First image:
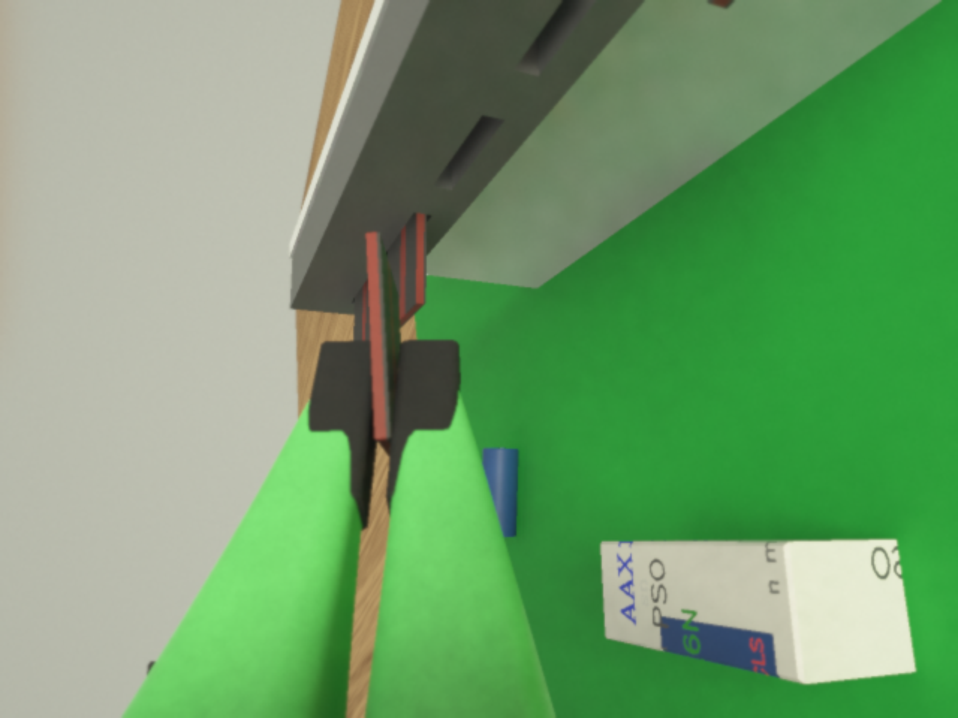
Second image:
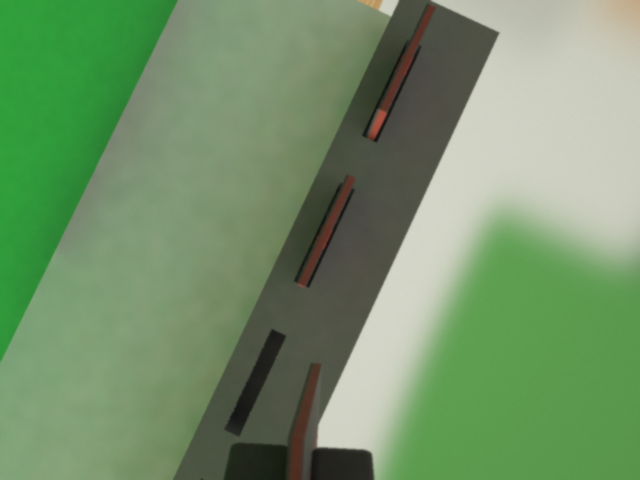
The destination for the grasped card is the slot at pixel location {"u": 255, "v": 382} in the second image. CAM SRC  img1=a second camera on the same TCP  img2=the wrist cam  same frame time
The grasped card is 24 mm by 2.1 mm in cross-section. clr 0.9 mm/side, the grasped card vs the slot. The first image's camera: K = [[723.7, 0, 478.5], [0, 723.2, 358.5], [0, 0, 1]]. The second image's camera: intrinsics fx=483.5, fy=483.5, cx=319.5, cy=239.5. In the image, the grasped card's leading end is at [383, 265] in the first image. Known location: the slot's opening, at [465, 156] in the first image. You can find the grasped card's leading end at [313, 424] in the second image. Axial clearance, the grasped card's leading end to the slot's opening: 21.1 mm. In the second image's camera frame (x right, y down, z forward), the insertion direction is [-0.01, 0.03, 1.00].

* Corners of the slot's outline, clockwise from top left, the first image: [482, 115], [505, 119], [451, 189], [432, 186]
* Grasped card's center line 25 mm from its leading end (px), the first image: [391, 410]
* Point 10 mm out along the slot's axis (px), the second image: [249, 394]
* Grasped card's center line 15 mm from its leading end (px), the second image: [305, 464]
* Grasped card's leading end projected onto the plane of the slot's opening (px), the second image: [313, 393]
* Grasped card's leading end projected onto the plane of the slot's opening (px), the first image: [386, 151]
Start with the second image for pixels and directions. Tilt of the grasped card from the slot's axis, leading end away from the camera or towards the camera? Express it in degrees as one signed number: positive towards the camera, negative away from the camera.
5.1
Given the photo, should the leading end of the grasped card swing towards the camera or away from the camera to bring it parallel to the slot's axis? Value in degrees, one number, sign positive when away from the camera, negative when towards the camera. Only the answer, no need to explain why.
5.1
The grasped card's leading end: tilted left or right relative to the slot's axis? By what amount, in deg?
Right, 3.5°
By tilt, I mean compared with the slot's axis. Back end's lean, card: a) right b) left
b
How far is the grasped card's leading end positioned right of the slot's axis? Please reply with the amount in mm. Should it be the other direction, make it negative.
13.9
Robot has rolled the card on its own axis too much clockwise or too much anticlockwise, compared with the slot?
anticlockwise
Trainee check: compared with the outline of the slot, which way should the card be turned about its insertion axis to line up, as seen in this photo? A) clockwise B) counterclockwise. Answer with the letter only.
A
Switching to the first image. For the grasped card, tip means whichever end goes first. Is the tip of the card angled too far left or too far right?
Too far left
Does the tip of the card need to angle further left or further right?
Further right
